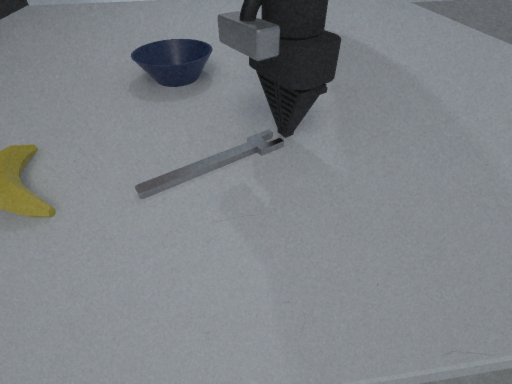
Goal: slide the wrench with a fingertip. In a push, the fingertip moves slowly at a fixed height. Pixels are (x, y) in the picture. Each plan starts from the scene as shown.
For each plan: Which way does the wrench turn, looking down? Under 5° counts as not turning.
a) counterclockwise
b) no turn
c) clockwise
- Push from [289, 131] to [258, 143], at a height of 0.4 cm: b
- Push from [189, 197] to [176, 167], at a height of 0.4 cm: c
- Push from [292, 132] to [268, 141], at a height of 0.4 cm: b
